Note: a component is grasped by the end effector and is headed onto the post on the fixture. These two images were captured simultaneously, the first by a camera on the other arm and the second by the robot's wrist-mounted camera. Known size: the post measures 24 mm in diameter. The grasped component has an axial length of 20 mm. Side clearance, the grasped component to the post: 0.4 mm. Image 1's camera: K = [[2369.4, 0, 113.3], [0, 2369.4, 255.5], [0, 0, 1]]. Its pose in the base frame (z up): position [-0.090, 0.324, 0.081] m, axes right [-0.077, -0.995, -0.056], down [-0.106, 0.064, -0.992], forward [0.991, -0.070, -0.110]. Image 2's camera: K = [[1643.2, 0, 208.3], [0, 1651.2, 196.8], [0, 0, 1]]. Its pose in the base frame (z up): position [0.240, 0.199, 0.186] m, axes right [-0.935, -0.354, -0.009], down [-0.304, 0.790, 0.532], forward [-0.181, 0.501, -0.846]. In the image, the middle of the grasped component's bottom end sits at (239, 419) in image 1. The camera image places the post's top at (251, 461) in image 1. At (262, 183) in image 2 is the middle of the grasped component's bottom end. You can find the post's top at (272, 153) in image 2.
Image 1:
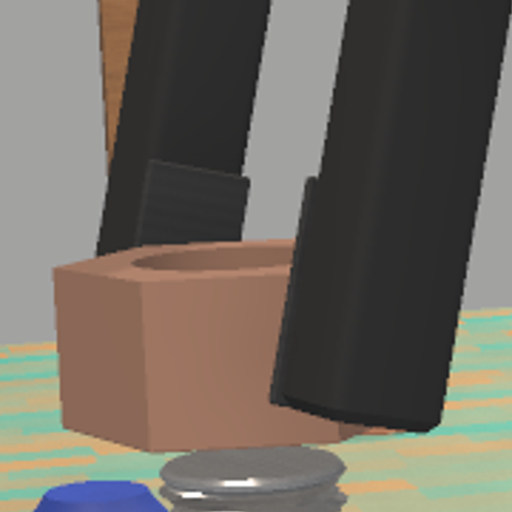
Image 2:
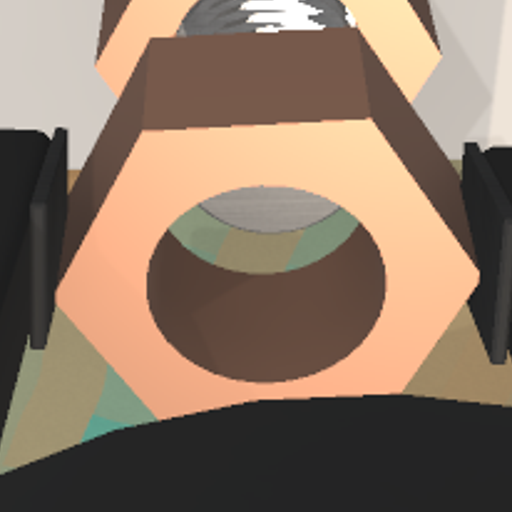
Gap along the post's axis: 5.3 mm
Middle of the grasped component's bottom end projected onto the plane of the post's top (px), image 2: (261, 159)
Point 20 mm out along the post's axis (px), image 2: (276, 250)
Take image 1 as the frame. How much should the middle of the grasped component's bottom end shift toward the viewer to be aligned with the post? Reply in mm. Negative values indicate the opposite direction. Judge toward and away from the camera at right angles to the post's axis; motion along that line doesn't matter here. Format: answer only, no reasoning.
0.7
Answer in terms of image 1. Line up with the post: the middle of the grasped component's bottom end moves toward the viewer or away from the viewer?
Toward
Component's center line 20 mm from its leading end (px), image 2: (266, 285)
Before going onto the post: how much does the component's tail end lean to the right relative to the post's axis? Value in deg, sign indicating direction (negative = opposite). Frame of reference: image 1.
0.0
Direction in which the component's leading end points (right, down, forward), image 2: [0.01, -0.53, 0.85]
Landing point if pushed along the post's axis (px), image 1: (241, 461)
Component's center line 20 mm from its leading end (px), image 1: (230, 261)
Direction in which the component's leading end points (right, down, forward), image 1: [0.06, 0.99, 0.11]
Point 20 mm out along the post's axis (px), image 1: (243, 303)
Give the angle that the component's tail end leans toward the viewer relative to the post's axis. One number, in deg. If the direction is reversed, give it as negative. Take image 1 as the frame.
0.0
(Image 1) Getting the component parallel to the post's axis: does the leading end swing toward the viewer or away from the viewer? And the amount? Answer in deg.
0.0°
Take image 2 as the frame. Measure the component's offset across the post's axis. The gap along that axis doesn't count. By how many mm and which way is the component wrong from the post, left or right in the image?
1.2 mm left
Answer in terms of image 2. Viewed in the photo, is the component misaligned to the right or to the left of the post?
Left
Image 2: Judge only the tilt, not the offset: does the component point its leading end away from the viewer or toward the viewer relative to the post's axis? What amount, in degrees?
0.0°
